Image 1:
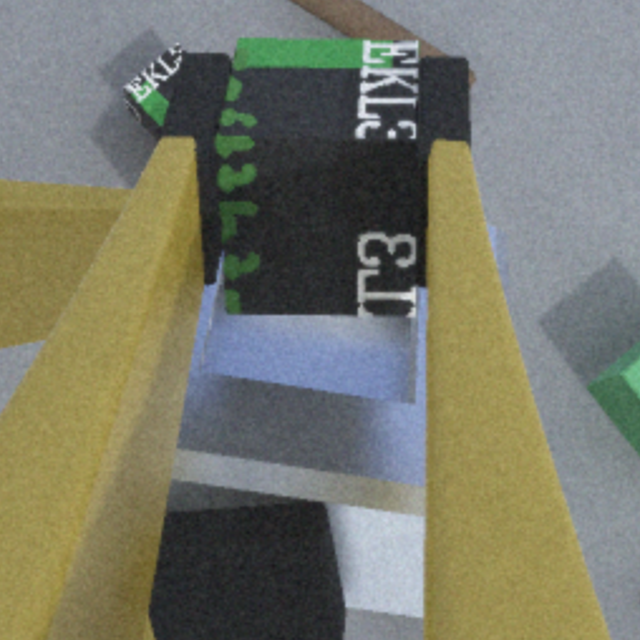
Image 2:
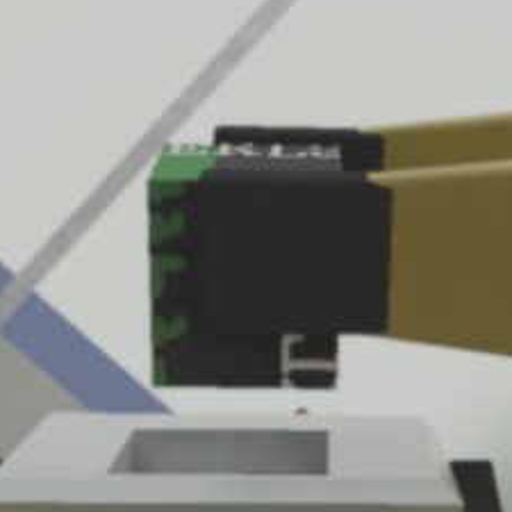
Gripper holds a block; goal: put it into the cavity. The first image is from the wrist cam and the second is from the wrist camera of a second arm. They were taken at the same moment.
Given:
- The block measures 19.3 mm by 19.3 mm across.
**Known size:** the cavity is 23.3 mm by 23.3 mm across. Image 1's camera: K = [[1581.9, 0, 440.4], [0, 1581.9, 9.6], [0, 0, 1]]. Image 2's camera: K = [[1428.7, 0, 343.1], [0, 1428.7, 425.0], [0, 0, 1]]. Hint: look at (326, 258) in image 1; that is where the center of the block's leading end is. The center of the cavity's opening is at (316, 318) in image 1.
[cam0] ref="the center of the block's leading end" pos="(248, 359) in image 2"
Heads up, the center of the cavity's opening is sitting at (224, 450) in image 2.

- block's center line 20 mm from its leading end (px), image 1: (323, 100)
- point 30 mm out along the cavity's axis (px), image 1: (360, 92)
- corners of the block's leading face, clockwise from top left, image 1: (246, 204), (417, 207), (415, 317), (226, 315)
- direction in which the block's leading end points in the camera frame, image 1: [-0.02, 0.88, 0.48]
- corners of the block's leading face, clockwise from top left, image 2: (168, 330), (334, 333), (338, 390), (151, 388)
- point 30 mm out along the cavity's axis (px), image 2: (222, 178)
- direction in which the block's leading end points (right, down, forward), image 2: [-0.03, 0.93, 0.37]
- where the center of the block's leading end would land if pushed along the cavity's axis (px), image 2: (248, 451)
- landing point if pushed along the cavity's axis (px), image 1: (311, 333)
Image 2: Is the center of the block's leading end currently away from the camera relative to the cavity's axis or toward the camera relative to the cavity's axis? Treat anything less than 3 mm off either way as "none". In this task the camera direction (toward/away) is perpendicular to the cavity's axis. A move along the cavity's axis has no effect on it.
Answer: none
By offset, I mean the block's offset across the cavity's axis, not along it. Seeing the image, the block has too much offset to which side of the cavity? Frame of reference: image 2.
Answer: The right
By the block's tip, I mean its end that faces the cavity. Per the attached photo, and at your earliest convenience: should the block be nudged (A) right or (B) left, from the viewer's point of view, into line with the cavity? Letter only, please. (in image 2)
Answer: B
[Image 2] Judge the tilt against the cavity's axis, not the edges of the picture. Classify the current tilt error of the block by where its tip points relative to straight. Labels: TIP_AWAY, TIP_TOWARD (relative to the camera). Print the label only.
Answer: TIP_AWAY
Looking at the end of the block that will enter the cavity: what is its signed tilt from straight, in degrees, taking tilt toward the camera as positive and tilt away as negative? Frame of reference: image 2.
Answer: -10°
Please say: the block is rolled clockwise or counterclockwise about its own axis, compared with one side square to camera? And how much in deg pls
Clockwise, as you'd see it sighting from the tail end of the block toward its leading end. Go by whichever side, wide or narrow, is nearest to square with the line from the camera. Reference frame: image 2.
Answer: clockwise, 2°
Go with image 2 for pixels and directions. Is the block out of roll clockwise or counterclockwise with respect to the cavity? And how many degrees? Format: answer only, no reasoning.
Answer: counterclockwise, 1°
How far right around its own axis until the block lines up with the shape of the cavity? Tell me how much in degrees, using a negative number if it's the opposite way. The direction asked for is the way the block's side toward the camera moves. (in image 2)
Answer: -1
